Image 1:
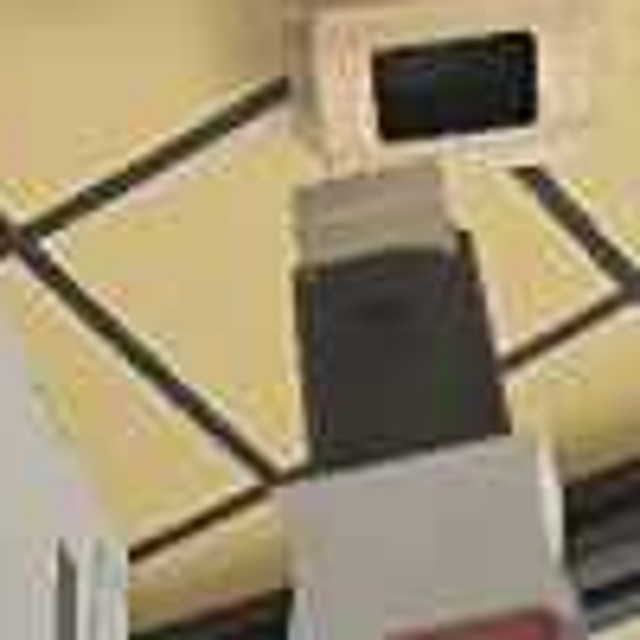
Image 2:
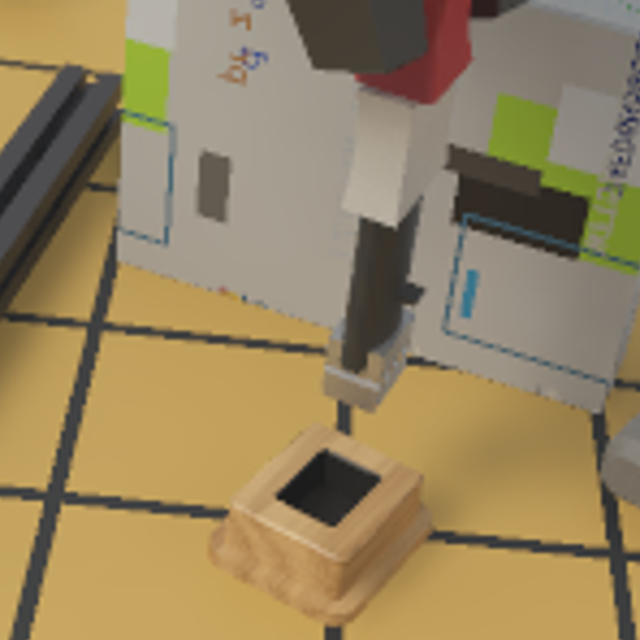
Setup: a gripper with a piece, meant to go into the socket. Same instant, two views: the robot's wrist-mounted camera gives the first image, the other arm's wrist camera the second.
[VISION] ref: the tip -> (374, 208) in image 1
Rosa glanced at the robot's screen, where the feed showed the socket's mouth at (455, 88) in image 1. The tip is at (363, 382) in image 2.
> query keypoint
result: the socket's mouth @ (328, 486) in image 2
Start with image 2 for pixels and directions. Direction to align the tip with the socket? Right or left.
Left
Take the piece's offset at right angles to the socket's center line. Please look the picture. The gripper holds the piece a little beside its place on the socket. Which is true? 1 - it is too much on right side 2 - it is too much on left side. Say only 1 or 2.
1
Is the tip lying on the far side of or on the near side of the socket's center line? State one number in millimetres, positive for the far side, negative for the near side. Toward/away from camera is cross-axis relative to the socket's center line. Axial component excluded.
+6.5
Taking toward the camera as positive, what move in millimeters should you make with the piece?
6.5 mm
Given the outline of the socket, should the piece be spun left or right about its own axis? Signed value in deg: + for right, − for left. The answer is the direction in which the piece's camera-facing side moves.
-8
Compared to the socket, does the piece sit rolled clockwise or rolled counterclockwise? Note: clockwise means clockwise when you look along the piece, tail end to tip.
Counterclockwise
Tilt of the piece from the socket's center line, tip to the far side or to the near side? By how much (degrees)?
1° to the far side
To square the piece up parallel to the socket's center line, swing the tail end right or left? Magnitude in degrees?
0°
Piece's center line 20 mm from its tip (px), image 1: (403, 402)
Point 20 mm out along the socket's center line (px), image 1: (490, 262)
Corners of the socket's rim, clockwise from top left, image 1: (371, 52), (531, 30), (537, 122), (381, 144)
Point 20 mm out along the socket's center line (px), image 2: (347, 357)
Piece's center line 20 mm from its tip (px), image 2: (385, 246)
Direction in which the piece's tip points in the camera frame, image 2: [-0.14, 0.77, 0.62]
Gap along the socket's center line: 11.6 mm
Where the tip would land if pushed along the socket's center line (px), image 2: (352, 455)
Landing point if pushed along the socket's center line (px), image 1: (361, 110)
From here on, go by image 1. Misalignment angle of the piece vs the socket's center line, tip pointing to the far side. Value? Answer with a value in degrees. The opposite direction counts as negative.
+1
